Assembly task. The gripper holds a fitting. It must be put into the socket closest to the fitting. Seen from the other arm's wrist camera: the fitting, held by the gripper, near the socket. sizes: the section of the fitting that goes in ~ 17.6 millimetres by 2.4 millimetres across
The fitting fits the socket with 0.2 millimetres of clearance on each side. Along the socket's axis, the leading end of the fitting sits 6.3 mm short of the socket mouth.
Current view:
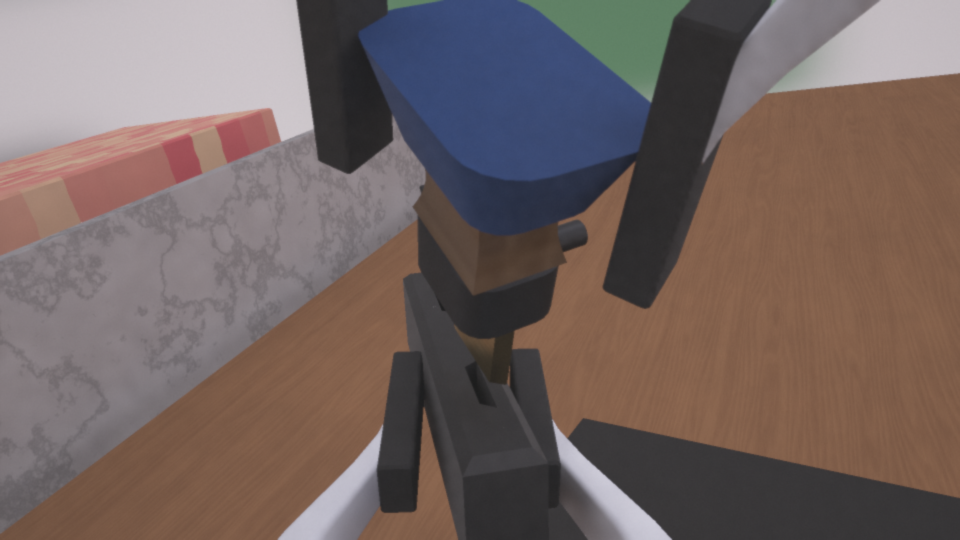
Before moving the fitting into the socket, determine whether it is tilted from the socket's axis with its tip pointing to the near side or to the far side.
far side

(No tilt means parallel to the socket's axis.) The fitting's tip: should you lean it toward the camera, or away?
toward

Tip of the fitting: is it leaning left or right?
Left.

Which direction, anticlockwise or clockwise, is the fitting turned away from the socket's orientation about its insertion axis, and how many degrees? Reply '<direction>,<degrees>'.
anticlockwise,16

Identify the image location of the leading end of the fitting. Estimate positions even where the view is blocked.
[477, 352]

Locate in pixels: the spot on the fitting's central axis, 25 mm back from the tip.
[485, 252]

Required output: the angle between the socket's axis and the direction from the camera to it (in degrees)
61

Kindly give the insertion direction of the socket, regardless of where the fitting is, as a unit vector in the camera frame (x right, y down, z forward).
[0.04, 0.94, 0.33]

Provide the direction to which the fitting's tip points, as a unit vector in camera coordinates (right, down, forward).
[-0.05, 0.70, 0.71]

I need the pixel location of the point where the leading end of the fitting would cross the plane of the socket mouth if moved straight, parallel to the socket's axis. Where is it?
[478, 383]

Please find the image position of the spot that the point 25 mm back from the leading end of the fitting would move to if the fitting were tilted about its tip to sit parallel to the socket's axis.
[471, 217]
